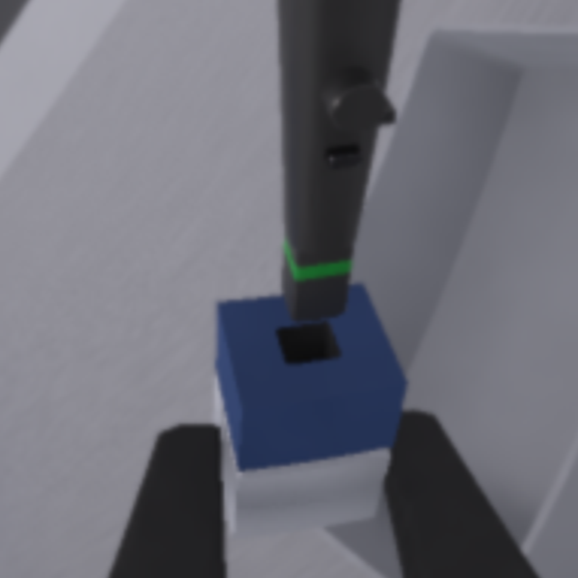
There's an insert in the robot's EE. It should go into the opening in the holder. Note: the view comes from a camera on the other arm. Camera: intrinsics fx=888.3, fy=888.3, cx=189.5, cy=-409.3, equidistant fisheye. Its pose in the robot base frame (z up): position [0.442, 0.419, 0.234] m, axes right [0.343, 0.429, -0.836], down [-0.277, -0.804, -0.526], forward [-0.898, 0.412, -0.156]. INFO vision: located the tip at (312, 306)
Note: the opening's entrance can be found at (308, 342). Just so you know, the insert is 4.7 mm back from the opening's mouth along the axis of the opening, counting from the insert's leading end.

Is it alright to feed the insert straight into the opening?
Yes. It's lined up and straight, so guide it straight in.
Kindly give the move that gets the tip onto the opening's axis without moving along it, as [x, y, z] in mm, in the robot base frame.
[0.0, 0.0, 0.0]
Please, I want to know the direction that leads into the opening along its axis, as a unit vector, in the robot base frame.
[-0.28, -0.80, -0.53]
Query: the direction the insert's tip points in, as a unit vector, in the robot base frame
[-0.28, -0.80, -0.53]
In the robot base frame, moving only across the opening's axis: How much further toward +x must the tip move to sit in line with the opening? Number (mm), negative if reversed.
0.0
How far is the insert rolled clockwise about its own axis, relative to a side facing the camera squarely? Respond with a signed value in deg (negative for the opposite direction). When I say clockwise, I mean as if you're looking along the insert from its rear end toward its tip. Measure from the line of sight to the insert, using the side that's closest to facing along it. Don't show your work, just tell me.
-17
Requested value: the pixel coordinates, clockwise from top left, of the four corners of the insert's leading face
(286, 295), (328, 289), (338, 317), (295, 323)
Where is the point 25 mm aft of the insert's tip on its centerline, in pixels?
(334, 44)
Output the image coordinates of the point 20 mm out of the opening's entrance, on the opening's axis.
(326, 160)
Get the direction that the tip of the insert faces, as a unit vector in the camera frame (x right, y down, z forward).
[0.00, 1.00, 0.01]
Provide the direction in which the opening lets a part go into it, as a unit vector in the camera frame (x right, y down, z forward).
[0.00, 1.00, 0.01]
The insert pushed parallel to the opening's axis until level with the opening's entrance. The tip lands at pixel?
(308, 342)
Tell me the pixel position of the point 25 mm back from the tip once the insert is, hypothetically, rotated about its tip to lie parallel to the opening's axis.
(334, 44)
